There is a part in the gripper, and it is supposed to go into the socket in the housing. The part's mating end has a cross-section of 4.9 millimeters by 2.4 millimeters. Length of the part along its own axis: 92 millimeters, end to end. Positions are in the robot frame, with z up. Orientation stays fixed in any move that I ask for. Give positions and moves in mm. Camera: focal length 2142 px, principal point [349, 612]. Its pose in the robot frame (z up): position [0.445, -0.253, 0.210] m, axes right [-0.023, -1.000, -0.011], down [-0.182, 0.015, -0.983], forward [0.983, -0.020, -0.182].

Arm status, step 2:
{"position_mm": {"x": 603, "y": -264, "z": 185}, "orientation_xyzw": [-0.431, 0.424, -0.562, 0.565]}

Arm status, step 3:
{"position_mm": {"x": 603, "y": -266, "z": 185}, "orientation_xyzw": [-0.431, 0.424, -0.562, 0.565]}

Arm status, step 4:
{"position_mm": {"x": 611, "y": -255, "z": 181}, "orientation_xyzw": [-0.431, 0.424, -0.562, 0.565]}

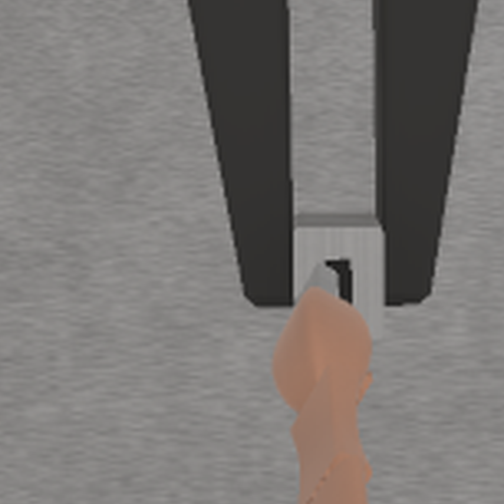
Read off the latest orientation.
[-0.431, 0.424, -0.562, 0.565]

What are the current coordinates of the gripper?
{"x": 611, "y": -255, "z": 181}

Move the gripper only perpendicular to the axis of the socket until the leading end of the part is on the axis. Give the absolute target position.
{"x": 611, "y": -258, "z": 180}

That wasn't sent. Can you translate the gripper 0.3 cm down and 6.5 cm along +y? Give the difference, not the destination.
{"x": 0, "y": 65, "z": -3}

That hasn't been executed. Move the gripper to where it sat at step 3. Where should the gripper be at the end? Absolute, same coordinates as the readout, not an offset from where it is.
{"x": 603, "y": -266, "z": 185}
